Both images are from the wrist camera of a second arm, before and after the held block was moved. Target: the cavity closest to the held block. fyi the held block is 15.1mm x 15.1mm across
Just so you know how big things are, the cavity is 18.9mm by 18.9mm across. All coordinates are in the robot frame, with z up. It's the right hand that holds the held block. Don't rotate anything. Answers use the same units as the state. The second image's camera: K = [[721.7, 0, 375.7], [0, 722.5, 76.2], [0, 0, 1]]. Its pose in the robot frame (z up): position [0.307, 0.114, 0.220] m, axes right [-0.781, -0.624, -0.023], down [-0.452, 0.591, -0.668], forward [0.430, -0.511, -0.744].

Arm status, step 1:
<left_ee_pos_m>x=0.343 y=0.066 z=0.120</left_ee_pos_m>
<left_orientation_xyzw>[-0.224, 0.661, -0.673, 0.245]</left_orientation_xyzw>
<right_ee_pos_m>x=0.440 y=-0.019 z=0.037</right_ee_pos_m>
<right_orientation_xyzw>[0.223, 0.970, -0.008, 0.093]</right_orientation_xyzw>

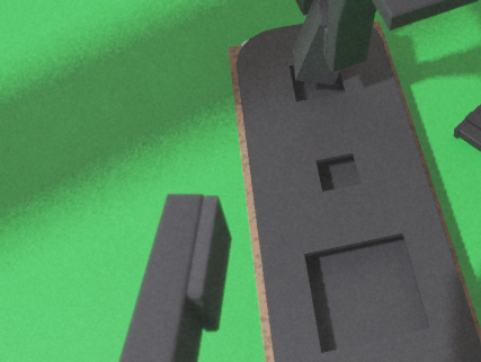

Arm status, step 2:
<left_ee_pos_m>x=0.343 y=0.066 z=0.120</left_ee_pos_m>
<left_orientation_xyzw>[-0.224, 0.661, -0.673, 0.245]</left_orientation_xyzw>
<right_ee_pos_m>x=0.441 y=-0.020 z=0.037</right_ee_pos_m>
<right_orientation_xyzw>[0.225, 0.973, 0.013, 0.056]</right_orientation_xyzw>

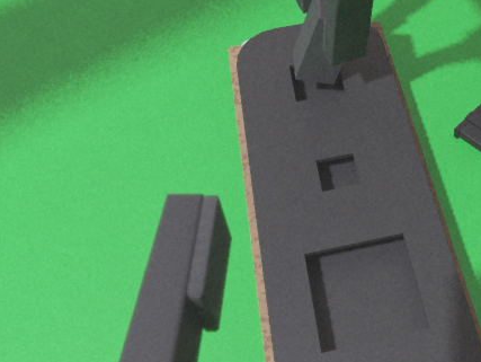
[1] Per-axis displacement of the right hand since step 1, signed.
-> x=0.001 y=-0.001 z=0.000

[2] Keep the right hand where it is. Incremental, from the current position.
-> x=0.000 y=0.000 z=0.000
